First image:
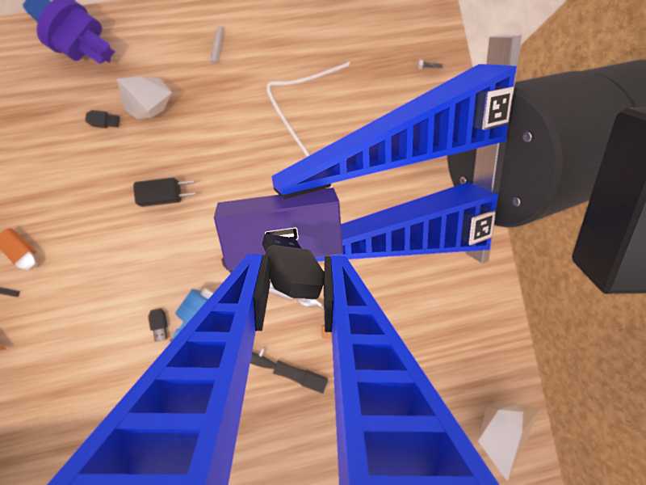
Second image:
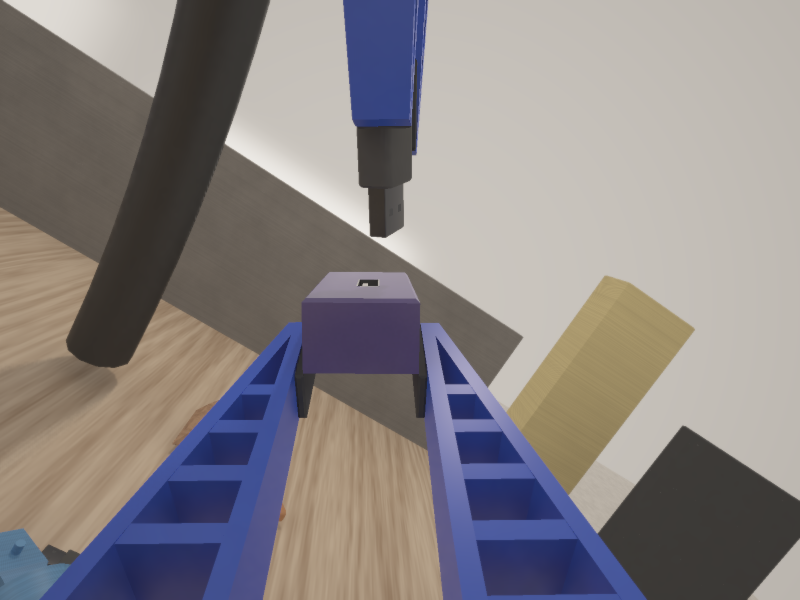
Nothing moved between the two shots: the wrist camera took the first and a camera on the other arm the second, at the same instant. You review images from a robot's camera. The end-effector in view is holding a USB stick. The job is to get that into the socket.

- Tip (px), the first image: (278, 240)
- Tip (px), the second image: (387, 231)
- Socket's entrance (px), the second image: (368, 282)
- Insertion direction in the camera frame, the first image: [-0.13, -0.48, 0.87]
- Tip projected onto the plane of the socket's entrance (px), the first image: (277, 225)
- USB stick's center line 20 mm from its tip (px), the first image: (293, 269)
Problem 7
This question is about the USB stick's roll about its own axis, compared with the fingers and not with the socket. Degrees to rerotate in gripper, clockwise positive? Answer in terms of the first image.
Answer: -17°
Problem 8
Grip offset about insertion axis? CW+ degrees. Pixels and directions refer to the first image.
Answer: +17°
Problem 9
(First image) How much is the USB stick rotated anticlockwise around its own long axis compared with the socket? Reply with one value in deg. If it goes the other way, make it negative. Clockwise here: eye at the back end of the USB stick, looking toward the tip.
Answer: -24
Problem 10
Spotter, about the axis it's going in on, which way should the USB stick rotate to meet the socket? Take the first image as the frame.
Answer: Counterclockwise
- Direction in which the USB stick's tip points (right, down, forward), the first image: [-0.34, -0.47, 0.82]
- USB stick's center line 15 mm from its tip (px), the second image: (386, 170)
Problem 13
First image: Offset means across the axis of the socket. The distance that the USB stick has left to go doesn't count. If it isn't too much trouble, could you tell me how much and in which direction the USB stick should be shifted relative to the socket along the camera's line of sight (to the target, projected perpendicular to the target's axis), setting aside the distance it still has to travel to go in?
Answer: 4.6 mm away from the camera
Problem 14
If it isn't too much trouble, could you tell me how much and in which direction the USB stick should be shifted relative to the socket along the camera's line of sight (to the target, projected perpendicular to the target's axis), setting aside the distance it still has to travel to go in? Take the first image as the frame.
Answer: 4.6 mm away from the camera
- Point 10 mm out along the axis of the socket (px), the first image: (282, 247)
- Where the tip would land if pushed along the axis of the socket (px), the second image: (386, 282)
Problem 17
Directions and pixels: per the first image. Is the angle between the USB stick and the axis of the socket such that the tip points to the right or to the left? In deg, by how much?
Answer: Left, 12 deg
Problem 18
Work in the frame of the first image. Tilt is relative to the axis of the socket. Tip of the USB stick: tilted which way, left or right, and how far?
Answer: 12° to the left
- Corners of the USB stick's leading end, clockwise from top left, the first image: (264, 233), (295, 237), (292, 248), (261, 244)
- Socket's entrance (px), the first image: (281, 235)
